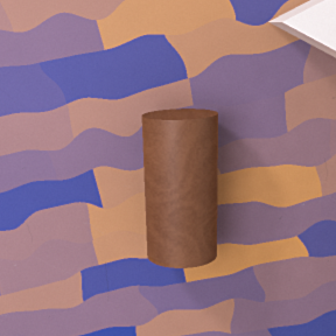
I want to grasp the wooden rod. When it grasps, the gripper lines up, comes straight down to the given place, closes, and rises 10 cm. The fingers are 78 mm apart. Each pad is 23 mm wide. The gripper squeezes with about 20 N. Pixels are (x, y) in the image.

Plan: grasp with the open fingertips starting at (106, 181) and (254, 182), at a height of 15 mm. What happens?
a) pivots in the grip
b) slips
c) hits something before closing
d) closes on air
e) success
e
